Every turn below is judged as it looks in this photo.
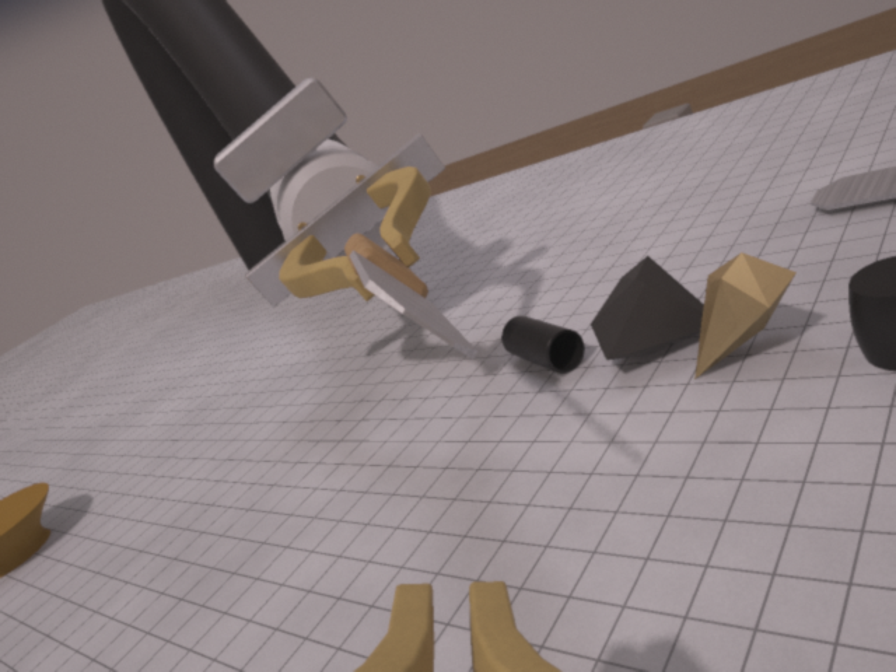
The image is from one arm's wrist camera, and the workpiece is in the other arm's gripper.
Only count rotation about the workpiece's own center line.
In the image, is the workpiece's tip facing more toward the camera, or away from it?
toward
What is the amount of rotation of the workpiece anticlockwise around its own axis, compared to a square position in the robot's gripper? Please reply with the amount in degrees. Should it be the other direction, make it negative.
+17
